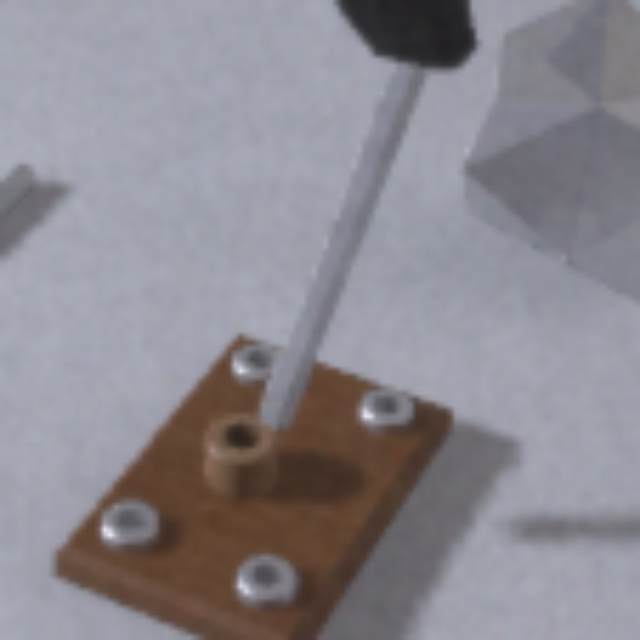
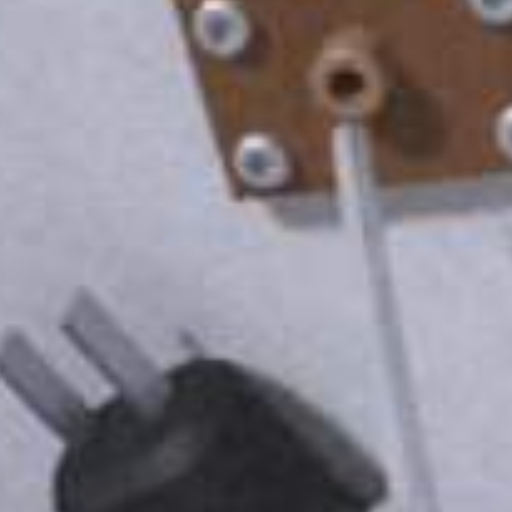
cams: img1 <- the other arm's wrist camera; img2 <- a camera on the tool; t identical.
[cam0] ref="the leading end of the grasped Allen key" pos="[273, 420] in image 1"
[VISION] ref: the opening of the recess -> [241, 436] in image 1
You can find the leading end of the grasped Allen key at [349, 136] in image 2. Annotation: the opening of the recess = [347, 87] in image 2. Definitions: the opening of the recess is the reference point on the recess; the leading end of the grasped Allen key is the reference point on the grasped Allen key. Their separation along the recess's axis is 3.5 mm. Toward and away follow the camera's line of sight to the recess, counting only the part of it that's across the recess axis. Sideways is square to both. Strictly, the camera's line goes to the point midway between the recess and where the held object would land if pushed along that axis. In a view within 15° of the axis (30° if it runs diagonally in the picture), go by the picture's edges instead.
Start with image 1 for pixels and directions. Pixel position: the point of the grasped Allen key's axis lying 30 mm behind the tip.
[371, 166]

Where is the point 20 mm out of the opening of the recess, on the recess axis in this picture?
[246, 279]

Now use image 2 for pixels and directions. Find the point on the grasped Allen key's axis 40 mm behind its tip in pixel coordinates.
[411, 482]

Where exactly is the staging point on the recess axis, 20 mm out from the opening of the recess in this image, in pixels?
[300, 201]

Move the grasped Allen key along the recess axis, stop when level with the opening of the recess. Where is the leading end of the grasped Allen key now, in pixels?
[356, 118]

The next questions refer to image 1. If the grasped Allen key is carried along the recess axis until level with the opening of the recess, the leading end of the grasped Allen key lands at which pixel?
[272, 446]

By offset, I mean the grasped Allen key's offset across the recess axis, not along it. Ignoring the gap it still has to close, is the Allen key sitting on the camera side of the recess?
Yes

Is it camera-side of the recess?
Yes.

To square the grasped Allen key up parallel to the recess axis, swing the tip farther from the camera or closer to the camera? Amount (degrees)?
Farther, 8 deg

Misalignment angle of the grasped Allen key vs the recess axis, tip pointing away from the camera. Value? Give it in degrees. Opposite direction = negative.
-8

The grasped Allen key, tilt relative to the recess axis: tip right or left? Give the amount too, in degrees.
Left, 16 deg

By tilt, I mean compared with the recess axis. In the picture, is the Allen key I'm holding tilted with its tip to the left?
Yes

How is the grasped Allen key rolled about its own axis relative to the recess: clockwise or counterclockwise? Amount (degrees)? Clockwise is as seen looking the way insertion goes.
Unclear from this view: somewhere between 33 deg clockwise and 2 deg counterclockwise. I'd look again from closer, or from another side.
